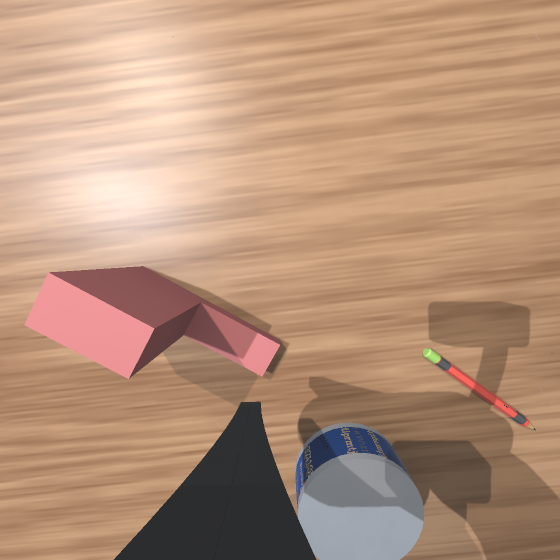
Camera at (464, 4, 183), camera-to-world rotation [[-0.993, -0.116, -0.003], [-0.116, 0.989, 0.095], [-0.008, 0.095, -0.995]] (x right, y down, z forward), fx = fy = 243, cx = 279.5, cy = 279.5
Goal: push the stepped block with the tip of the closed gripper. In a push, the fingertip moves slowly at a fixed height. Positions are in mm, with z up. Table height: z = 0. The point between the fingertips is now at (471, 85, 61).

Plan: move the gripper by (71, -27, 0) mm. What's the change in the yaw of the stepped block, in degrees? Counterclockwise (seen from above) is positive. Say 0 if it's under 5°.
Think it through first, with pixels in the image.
The push goes from (251, 406) to (122, 342).
In the image, it goes mostly left.
The center of mass is at (154, 314). Projected to the push's height, it's at (126, 326).
The push's line passes below the center of mass.
Pushing left, below the center of mass, turns it clockwise.
Answer: -12
